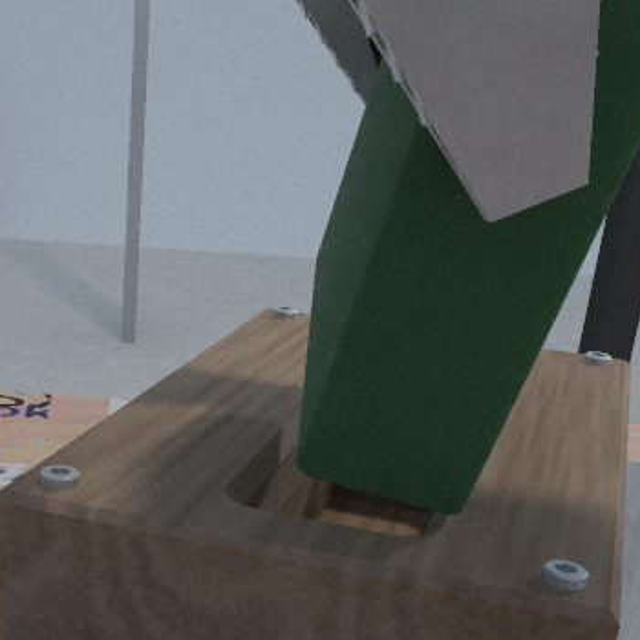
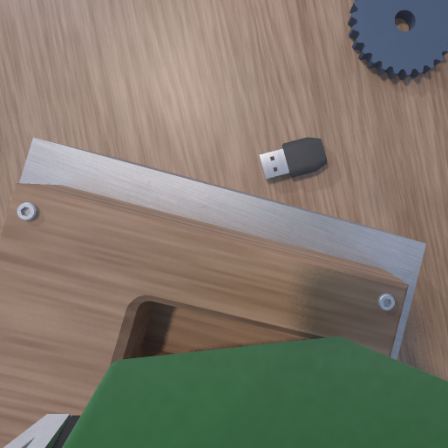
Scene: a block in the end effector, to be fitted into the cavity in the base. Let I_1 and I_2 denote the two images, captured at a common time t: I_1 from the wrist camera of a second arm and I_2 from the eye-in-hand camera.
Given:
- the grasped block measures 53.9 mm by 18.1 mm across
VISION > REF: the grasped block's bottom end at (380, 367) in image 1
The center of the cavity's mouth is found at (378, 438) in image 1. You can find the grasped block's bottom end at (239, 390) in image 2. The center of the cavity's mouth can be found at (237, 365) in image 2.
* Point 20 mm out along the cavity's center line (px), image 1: (401, 274)
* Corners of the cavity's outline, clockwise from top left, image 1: (349, 373), (483, 394), (419, 532), (236, 497)
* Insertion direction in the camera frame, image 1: [-0.07, 0.90, 0.43]
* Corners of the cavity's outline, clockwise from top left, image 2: (137, 300), (352, 351), (332, 427), (114, 380)
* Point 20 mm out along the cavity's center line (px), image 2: (229, 415)
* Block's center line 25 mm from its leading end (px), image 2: (269, 441)
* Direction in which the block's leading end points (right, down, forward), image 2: [-0.34, 0.20, 0.92]
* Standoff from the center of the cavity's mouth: 9 mm
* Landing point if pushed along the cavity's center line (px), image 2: (242, 369)
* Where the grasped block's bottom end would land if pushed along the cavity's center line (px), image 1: (370, 441)
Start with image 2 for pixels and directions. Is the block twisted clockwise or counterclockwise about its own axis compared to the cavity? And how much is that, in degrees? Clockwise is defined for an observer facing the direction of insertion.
Counterclockwise, 14 deg
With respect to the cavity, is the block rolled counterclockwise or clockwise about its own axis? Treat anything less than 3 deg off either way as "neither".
Counterclockwise
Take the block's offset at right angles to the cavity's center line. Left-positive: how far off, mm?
-1 mm
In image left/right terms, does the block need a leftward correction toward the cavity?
Yes
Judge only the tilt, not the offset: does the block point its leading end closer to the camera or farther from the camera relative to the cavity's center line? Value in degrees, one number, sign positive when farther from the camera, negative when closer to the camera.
13
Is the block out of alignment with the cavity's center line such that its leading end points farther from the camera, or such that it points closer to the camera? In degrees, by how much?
Farther, 13 deg
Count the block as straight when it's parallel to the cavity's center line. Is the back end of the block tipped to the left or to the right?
right
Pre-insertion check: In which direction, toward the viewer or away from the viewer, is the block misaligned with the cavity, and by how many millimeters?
Away from the viewer, 1 mm
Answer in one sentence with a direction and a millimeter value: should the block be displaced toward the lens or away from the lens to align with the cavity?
It should be displaced 1 mm toward the lens.
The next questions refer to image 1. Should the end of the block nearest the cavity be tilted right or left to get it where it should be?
right
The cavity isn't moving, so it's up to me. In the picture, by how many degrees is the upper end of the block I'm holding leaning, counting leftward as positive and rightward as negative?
-12°
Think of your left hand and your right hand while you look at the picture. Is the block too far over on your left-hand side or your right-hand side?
It's too far over on the left-hand side.
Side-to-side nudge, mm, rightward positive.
1 mm
